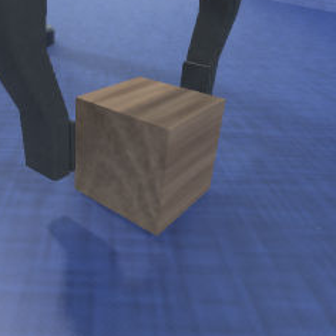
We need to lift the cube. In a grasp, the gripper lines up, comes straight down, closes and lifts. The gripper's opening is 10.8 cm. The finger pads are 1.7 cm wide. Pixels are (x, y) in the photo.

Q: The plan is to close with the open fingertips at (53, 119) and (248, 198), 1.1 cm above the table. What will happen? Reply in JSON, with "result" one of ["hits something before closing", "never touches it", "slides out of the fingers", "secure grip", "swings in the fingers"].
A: {"result": "secure grip"}
